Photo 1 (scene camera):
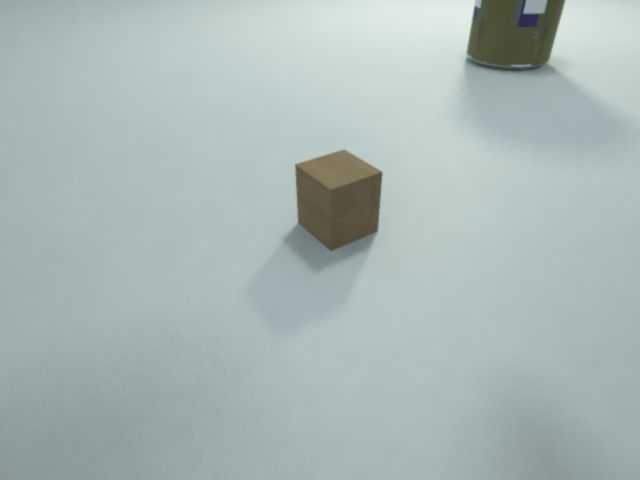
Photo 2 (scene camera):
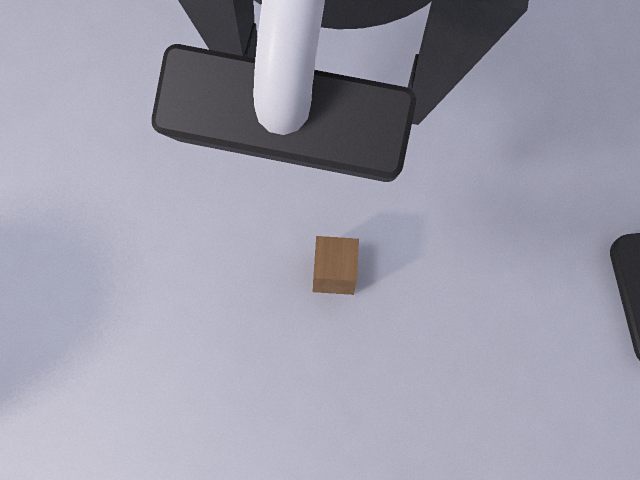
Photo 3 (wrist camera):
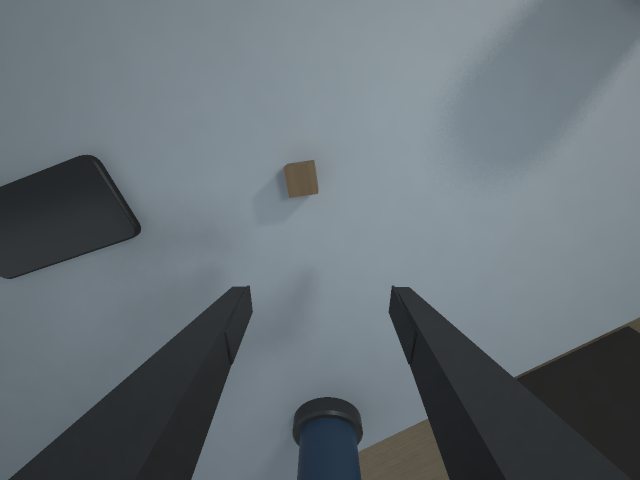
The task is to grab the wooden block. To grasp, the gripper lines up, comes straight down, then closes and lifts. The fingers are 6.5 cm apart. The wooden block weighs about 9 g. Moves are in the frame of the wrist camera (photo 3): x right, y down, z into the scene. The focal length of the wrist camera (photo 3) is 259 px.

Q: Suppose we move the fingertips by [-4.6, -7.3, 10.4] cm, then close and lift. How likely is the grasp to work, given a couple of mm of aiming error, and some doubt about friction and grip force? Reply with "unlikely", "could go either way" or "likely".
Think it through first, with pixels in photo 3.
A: Open fingertips: [229, 187] and [304, 187]
Their height above the table: 0.4 cm
Way in: a finger hits the wooden block at [302, 184].
Answer: unlikely

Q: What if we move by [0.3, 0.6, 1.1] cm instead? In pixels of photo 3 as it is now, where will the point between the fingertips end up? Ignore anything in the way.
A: [326, 306]

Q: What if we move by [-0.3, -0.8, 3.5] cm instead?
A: [316, 271]

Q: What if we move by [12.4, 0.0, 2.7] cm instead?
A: [537, 288]

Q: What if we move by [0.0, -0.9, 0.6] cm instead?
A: [320, 278]
